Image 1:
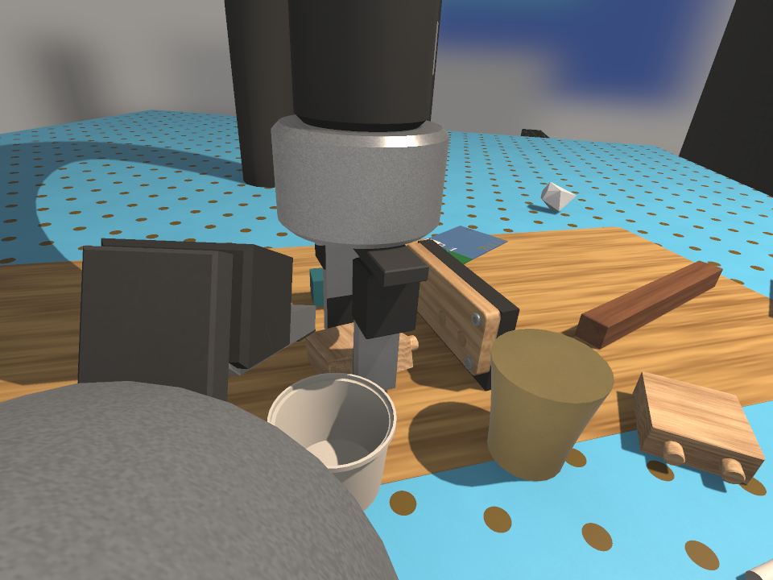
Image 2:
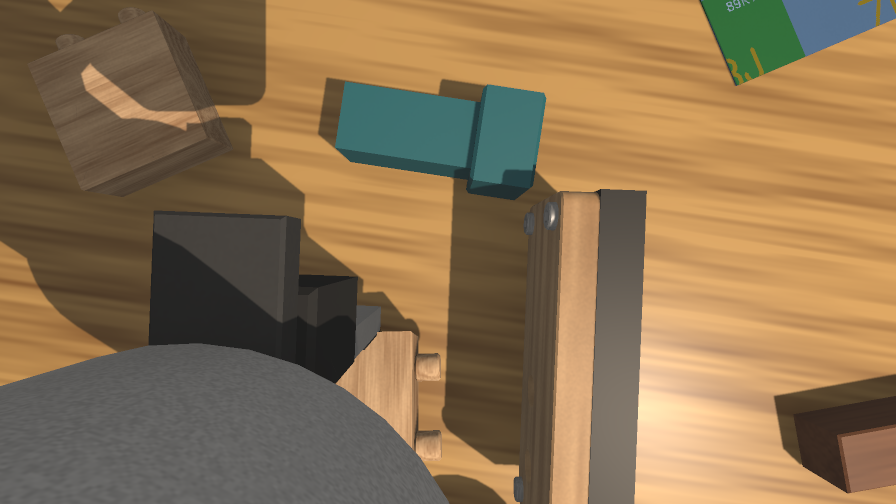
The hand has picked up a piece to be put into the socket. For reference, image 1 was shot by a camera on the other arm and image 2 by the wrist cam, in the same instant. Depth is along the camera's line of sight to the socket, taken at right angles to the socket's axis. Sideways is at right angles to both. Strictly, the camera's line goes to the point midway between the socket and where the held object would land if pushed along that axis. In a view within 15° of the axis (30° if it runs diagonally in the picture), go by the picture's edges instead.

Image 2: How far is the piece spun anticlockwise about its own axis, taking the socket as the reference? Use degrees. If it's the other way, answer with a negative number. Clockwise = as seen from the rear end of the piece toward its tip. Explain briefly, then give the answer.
Across its tip, its midline runs from [440, 353] to [441, 460]
Matched to the socket, that would run from [439, 355] to [442, 455]
So it's rolled about 16° anticlockwise
=> 16
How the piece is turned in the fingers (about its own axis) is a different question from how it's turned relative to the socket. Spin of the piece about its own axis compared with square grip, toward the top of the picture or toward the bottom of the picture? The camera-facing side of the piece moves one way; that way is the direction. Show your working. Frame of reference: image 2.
Across its tip, its midline runs from [440, 353] to [441, 460]
Square in the fingers, that would run from [439, 355] to [442, 455]
So it's rolled about 16° toward the top of the picture
=> Up
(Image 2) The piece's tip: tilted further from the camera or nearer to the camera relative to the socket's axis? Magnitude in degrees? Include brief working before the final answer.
If it were straight, the piece would be seen about 90° from end-on
It's seen about 94° from end-on
Its rear end leans 94 - 90 = 4° further from the camera, so its tip points nearer to the camera
=> 4° nearer
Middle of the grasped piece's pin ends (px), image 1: [405, 336]
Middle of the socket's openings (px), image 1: [451, 328]
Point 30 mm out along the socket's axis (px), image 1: [399, 338]
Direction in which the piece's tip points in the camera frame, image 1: [0.90, -0.21, 0.38]
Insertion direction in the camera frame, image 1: [0.93, -0.14, 0.34]
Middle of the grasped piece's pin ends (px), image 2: [440, 405]
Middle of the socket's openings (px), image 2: [529, 428]
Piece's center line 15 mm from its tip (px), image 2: [387, 406]
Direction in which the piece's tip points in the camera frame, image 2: [1.00, -0.03, -0.04]
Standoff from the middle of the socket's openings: 24.5 mm
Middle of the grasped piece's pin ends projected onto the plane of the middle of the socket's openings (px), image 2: [528, 408]
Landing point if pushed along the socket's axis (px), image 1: [446, 328]
